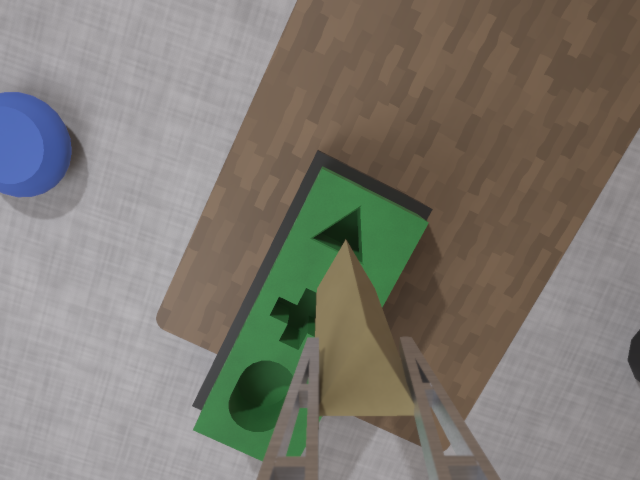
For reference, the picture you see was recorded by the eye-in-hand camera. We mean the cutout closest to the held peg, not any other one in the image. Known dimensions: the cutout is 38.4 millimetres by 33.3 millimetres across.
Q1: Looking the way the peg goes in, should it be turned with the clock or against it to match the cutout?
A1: With it
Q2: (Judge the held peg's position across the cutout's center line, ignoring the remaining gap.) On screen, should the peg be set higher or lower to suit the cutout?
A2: higher
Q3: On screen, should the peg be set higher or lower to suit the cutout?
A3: higher
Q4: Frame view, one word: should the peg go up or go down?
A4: up
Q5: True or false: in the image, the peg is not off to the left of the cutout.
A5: False
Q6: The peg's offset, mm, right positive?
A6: -3 mm
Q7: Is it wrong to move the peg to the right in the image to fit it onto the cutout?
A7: No
